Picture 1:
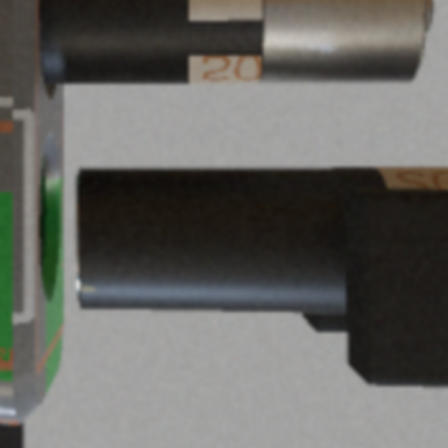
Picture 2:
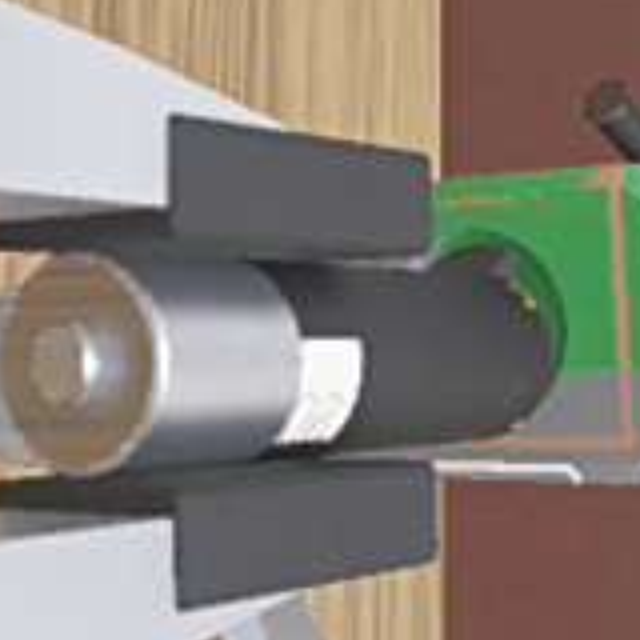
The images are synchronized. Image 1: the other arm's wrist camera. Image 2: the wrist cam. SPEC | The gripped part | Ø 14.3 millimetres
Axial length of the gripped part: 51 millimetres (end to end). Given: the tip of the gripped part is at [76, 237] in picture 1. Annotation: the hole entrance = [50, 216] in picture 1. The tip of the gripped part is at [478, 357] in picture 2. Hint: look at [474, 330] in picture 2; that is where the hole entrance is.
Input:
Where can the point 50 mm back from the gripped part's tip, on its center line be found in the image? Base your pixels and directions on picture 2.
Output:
[74, 363]
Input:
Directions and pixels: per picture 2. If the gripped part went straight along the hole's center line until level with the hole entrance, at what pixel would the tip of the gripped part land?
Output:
[494, 353]
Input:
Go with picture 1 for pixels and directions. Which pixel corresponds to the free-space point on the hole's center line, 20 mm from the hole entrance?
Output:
[250, 222]
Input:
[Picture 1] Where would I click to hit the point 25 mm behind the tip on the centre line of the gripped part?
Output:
[333, 239]
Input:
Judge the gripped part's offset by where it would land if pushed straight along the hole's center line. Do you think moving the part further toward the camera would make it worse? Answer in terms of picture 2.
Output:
Yes
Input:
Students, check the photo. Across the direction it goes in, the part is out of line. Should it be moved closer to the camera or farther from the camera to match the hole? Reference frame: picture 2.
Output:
Farther
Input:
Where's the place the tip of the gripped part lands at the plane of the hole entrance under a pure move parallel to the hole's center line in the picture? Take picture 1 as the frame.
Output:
[48, 236]
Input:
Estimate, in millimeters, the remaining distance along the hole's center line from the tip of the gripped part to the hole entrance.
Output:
3 mm
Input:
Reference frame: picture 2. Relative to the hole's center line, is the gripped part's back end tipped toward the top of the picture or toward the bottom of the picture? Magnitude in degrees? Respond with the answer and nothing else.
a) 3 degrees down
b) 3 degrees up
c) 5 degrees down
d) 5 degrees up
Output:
d
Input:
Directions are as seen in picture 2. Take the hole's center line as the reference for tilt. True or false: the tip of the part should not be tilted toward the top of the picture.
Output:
False
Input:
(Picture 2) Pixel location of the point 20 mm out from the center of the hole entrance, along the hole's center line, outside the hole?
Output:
[349, 353]
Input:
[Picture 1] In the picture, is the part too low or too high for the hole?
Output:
It's too low in the picture.
